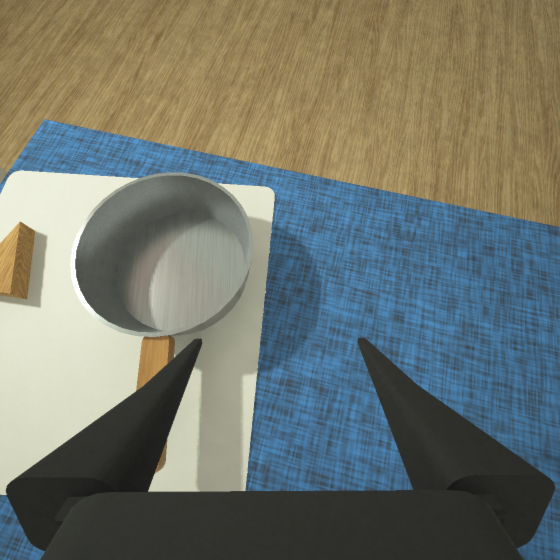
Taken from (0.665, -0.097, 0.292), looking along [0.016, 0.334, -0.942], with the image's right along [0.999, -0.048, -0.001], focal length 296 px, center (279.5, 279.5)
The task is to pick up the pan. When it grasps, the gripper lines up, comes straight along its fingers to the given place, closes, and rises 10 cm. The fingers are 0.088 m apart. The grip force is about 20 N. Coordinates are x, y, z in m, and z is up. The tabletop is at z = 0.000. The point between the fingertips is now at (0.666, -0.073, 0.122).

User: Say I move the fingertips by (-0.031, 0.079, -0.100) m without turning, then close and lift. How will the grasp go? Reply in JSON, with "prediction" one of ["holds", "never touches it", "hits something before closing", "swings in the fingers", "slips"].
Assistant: {"prediction": "swings in the fingers"}

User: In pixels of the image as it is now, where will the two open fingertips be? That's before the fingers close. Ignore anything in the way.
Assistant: (198, 275) and (289, 274)

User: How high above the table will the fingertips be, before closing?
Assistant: 0.022 m

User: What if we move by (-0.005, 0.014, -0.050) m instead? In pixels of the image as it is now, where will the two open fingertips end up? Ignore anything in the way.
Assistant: (213, 331) and (332, 331)

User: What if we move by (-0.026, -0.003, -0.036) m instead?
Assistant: (176, 354) and (306, 353)
